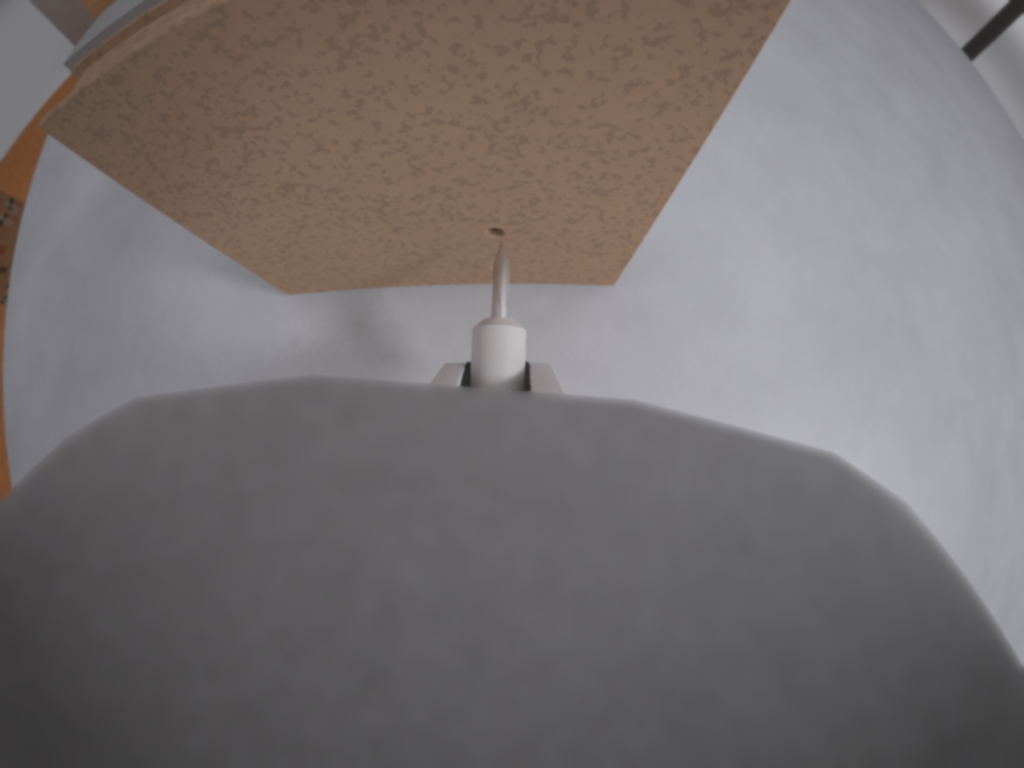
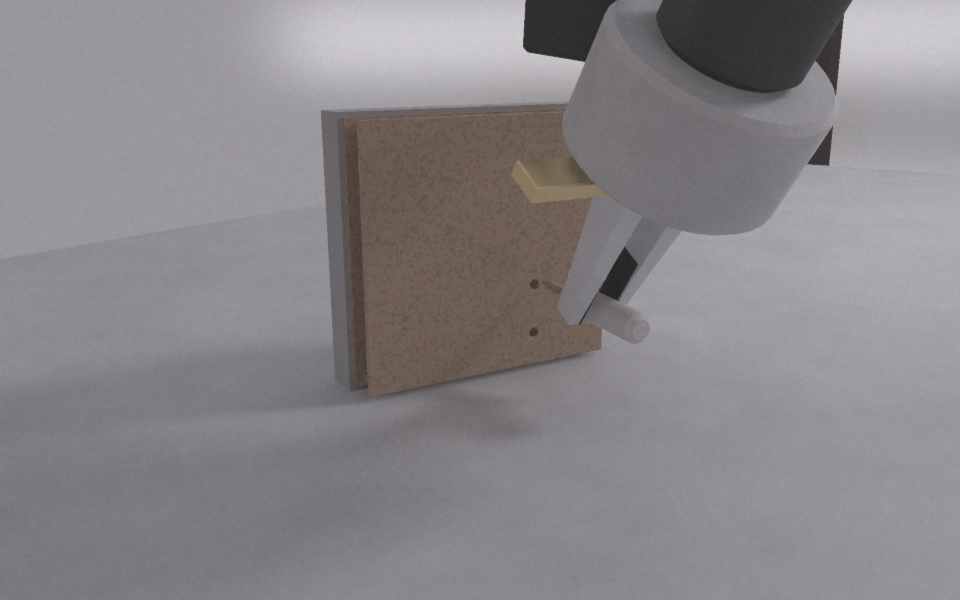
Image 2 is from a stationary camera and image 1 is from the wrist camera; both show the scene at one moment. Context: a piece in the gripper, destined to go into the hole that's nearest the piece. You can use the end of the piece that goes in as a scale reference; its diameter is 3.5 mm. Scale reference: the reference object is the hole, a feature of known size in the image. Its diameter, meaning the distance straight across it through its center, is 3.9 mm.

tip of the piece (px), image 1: (502, 241)
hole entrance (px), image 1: (494, 233)
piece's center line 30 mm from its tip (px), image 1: (497, 377)
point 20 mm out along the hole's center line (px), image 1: (493, 316)
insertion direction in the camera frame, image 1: [0.00, -1.00, 0.10]
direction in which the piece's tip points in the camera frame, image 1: [0.03, -1.00, 0.04]
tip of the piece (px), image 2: (542, 281)
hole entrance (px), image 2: (534, 284)
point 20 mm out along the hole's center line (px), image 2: (564, 295)
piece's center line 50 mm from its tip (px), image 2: (620, 319)
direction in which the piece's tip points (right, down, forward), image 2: [-0.48, -0.28, 0.83]
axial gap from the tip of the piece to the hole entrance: 2.9 mm
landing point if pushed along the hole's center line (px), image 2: (538, 280)
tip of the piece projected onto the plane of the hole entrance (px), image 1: (502, 229)

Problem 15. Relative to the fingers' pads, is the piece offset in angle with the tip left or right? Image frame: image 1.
right

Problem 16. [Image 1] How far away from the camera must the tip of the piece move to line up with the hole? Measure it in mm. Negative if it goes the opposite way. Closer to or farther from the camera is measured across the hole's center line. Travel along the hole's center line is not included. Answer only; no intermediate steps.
1.7

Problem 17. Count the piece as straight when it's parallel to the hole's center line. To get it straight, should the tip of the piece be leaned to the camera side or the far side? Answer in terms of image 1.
Lean it 3.1° to the far side.

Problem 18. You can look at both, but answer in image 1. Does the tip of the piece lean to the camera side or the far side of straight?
It leans to the camera side, by 3.1°.

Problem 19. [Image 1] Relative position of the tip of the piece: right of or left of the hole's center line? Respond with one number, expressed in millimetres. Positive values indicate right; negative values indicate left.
1.7

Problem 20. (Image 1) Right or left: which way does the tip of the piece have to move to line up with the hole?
left
